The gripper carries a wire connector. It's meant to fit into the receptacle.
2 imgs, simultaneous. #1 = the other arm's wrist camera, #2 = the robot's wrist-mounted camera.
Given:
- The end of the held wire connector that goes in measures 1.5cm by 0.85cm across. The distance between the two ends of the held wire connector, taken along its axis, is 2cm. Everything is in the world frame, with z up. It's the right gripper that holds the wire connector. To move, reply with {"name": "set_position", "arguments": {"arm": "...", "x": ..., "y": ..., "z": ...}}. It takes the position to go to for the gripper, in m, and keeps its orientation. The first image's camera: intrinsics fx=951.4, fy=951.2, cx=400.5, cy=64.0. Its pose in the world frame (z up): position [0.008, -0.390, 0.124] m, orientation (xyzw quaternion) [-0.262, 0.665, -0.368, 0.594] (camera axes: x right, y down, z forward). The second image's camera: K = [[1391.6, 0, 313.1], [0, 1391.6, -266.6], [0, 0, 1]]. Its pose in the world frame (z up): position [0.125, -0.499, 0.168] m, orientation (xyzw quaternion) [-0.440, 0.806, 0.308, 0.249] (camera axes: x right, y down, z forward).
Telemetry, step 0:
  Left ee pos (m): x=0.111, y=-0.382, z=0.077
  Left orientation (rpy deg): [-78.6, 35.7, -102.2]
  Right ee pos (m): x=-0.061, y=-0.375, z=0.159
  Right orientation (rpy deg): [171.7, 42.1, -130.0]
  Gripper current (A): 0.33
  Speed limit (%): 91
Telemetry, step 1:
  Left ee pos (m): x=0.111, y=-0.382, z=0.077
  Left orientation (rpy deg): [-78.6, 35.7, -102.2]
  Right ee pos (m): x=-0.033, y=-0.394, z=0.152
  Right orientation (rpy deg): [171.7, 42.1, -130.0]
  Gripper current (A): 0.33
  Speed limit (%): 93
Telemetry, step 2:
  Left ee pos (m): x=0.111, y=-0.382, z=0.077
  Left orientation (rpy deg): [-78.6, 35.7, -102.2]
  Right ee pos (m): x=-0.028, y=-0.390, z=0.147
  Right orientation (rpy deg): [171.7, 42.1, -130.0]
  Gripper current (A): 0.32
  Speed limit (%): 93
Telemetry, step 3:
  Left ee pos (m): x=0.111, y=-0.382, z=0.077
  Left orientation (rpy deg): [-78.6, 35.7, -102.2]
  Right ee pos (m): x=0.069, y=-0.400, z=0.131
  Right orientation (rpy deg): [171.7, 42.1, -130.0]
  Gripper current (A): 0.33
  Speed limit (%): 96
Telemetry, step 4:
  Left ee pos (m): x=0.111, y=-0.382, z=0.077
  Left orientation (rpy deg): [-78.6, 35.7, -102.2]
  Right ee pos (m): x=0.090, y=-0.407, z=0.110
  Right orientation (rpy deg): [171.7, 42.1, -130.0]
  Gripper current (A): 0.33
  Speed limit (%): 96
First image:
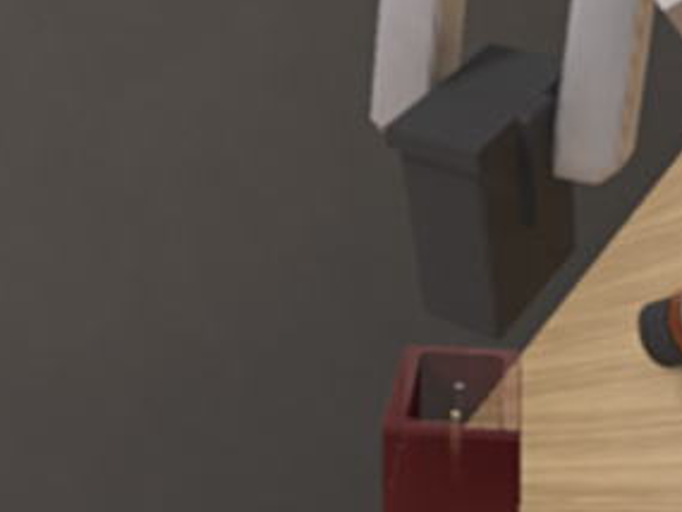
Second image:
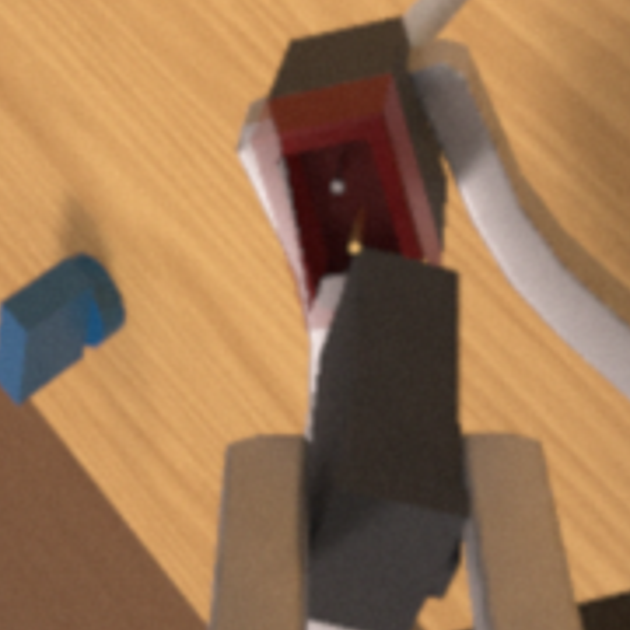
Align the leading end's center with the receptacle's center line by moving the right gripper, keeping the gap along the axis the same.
{"name": "set_position", "arguments": {"arm": "right", "x": 0.093, "y": -0.405, "z": 0.113}}
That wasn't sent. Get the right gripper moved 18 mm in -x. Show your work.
Now at x=0.090, y=-0.407, z=0.110
Move by x=-0.018, y=0.000, z=0.000
x: 0.090 - 0.018 = 0.072
y: -0.407 + 0.000 = -0.407
z: 0.110 + 0.000 = 0.110
So: {"name": "set_position", "arguments": {"arm": "right", "x": 0.072, "y": -0.407, "z": 0.110}}
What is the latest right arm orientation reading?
[171.7, 42.1, -130.0]
